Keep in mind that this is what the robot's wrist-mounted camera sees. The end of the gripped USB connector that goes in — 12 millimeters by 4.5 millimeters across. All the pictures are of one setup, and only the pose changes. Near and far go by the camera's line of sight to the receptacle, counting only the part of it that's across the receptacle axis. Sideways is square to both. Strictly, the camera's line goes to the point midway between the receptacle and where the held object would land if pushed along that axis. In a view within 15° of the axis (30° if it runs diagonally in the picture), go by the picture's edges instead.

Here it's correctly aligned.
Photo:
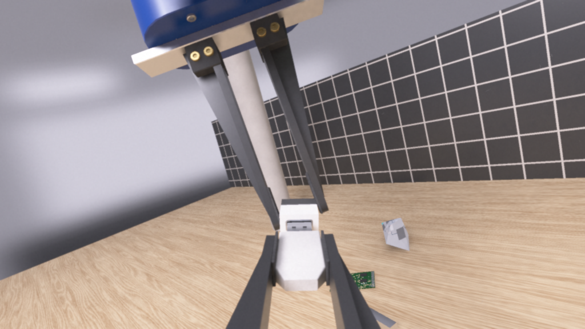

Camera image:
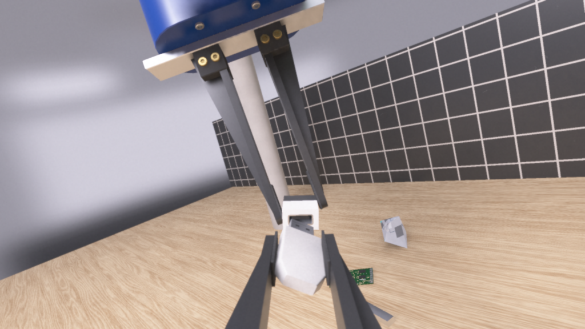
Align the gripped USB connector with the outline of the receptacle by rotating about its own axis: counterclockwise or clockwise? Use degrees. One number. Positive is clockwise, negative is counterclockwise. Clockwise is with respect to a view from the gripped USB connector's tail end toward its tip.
-23
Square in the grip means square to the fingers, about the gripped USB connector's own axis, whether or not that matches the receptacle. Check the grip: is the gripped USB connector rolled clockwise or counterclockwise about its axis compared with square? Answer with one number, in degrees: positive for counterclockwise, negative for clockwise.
-23
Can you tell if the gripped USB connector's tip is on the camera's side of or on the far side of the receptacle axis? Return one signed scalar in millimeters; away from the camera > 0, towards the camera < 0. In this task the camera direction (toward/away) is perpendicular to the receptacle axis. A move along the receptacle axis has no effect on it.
-1.8
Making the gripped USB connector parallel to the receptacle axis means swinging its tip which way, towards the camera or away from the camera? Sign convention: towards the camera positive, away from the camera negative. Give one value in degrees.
0
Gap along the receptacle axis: 11.7 mm

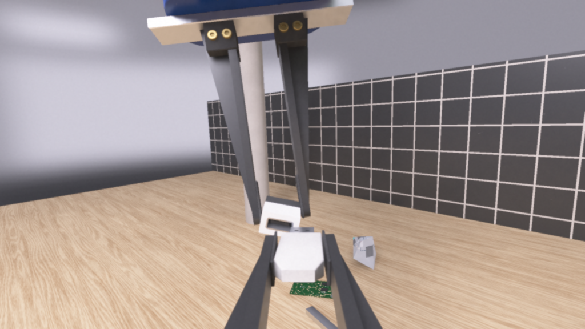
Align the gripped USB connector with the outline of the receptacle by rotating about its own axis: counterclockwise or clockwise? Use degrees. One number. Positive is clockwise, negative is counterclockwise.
13
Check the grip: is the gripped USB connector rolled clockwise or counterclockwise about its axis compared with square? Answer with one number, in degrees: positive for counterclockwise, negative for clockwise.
0
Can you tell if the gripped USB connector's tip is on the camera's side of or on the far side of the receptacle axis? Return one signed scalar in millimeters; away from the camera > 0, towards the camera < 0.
2.0
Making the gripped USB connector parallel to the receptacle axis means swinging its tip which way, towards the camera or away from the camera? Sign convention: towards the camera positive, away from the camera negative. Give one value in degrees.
8
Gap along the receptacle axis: 1.4 mm

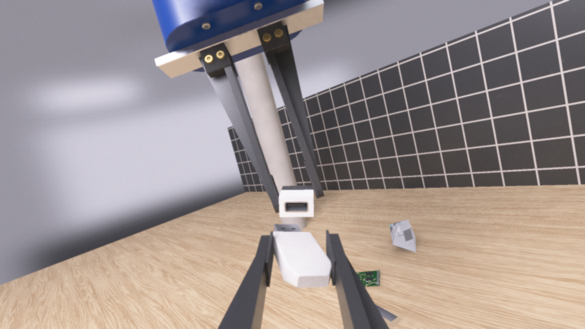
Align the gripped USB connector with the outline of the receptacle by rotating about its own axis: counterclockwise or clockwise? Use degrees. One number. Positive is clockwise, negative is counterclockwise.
-9
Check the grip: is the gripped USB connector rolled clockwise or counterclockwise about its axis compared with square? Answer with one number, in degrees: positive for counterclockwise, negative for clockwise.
-9
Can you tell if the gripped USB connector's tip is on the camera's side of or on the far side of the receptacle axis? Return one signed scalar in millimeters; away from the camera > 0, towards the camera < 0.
4.3
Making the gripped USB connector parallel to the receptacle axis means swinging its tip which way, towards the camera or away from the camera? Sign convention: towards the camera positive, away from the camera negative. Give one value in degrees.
3
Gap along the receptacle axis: 21.0 mm

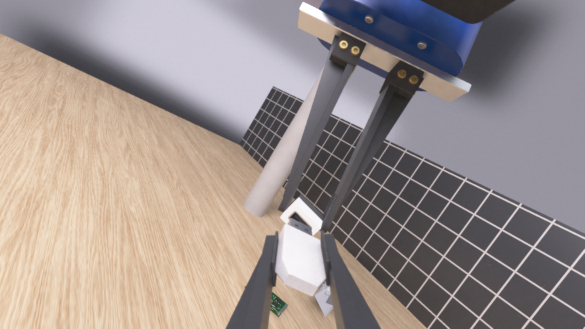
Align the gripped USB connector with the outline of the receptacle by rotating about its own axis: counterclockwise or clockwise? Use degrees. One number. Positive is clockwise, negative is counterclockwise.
16
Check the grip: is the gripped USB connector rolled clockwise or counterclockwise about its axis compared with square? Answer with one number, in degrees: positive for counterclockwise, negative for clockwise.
-29
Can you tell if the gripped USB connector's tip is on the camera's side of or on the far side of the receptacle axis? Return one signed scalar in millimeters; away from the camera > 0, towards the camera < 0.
-2.8
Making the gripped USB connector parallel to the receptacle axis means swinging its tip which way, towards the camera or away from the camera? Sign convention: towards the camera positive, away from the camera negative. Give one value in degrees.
-2
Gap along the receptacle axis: 12.0 mm

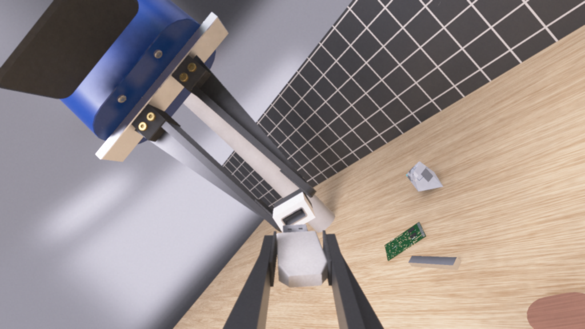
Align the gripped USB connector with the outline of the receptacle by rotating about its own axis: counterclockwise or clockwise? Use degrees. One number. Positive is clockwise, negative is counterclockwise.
-29
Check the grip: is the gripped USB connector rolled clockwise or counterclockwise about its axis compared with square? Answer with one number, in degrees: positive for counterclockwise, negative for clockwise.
0
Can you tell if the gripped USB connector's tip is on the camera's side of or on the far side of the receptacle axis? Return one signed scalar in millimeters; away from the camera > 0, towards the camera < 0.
1.7
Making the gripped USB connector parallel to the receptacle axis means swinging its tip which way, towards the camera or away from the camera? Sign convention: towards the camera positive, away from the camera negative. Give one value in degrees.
2
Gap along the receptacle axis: 10.5 mm

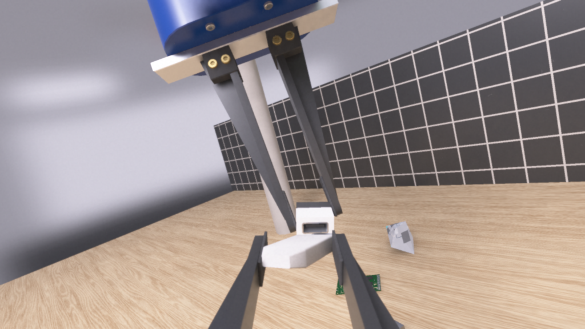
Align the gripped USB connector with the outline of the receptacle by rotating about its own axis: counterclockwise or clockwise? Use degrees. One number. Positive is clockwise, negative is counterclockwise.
7
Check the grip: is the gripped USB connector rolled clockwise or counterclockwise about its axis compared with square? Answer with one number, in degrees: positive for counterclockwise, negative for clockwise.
3
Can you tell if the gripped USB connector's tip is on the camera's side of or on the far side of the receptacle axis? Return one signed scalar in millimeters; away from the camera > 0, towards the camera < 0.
2.2
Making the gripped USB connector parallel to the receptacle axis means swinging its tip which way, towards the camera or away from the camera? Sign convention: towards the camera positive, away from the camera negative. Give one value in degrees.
20
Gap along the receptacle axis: 7.9 mm

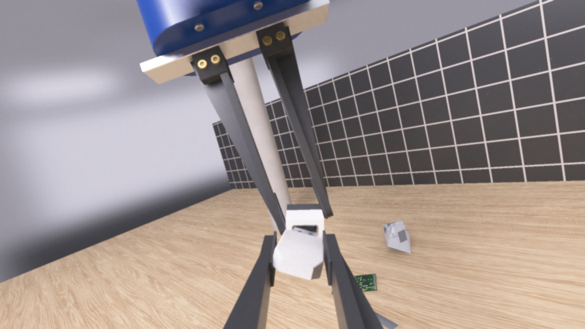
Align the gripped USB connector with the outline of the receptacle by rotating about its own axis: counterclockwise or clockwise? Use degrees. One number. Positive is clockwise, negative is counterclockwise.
-14
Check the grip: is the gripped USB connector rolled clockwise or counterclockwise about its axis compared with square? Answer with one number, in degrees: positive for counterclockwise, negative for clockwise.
-15
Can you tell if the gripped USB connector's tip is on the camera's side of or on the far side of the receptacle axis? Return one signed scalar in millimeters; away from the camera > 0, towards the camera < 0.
-0.1
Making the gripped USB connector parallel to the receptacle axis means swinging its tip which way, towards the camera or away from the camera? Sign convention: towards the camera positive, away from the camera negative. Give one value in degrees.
12
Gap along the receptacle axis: 4.0 mm
